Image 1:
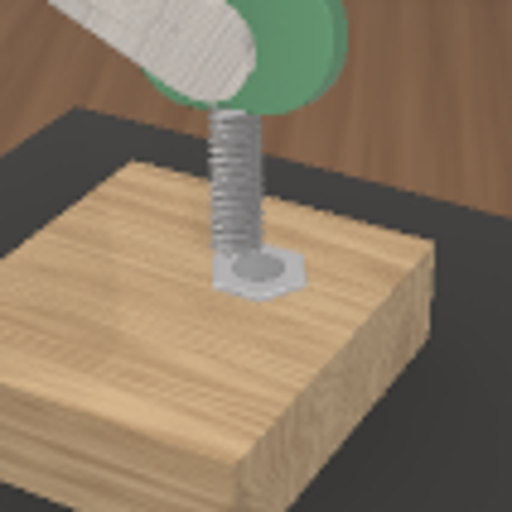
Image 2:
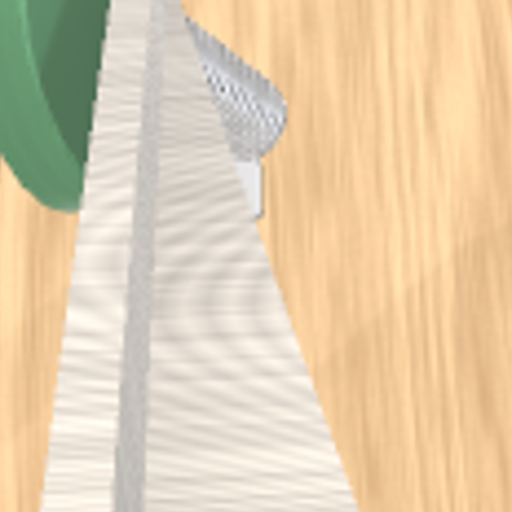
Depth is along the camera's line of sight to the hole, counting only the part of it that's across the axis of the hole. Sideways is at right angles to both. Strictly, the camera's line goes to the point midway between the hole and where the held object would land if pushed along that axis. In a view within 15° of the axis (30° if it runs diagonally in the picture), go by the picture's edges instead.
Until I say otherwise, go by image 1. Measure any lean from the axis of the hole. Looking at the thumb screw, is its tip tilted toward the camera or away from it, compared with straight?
toward

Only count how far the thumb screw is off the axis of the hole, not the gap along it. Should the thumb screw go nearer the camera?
No

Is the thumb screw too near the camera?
Yes

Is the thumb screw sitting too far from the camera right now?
No

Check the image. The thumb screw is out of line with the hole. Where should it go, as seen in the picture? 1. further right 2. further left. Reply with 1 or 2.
1

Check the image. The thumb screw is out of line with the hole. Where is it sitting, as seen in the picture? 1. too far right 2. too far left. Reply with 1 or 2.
2
